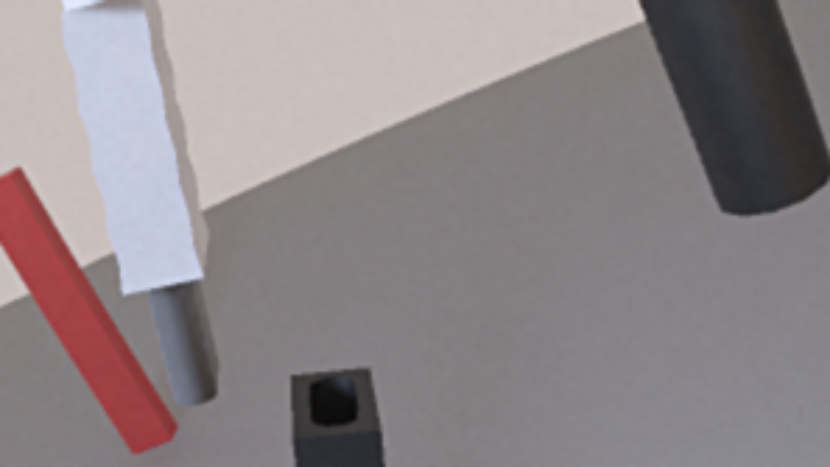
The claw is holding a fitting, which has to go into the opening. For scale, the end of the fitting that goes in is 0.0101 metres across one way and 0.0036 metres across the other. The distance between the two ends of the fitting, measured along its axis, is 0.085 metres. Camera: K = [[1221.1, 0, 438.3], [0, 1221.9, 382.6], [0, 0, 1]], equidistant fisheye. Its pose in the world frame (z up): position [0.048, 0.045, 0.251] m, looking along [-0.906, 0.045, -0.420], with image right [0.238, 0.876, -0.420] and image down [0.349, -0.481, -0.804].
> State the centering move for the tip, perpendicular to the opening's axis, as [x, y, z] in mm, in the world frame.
[6.6, 9.6, -3.8]

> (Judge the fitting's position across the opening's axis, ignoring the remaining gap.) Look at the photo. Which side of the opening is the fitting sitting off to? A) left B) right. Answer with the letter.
A

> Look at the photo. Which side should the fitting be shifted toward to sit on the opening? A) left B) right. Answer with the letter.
B

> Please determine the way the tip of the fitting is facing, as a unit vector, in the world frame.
[0.02, -0.28, -0.96]

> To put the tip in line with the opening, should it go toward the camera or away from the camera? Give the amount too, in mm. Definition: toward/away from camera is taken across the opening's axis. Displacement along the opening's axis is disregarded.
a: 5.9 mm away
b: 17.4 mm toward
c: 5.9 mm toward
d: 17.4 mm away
c

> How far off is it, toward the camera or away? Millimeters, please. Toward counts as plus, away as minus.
-5.9 mm

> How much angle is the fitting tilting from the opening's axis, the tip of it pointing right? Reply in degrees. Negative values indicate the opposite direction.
6

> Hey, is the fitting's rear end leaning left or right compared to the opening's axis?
Left

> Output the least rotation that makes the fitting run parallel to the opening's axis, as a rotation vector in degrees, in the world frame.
[-5, 1, 0]

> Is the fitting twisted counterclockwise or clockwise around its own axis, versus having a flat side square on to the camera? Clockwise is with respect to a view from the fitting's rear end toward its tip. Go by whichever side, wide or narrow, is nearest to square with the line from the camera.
Clockwise

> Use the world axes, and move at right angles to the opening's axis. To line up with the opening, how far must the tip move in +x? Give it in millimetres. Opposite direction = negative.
6.6

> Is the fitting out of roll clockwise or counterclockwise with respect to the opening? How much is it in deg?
2° counterclockwise
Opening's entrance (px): [333, 400]
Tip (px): [198, 384]
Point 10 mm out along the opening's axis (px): [321, 279]
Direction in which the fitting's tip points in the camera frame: [0.16, 0.91, 0.37]

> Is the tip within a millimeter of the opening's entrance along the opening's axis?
Yes
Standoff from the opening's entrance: 0.6 mm
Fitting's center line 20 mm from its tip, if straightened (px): [166, 145]
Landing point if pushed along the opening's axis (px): [199, 390]
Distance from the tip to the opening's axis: 12.2 mm
